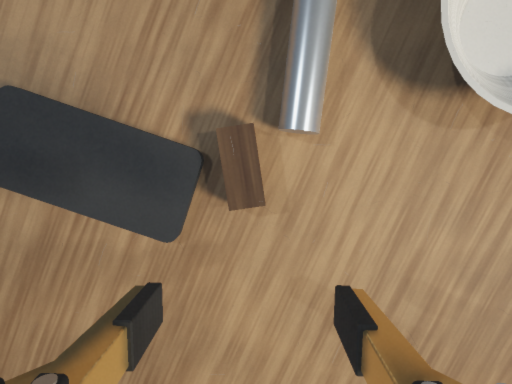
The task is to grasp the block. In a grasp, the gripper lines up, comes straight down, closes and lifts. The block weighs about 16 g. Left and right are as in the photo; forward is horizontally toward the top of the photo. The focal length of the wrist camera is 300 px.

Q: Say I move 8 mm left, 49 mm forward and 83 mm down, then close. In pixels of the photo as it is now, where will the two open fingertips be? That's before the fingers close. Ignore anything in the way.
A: (190, 167) and (293, 168)

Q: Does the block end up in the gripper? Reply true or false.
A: true

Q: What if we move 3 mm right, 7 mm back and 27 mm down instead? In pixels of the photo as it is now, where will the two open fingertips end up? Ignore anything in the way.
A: (188, 289) and (326, 291)

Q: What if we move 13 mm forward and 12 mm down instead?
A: (170, 259) and (328, 261)

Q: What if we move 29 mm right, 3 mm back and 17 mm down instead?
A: (241, 290) and (390, 293)
